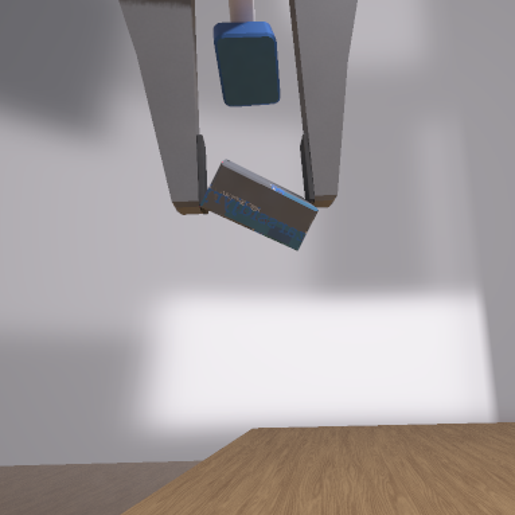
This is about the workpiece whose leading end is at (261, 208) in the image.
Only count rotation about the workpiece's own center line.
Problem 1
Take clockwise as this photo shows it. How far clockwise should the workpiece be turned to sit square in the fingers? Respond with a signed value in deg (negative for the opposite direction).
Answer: -29

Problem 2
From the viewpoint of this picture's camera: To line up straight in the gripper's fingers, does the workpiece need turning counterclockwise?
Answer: yes
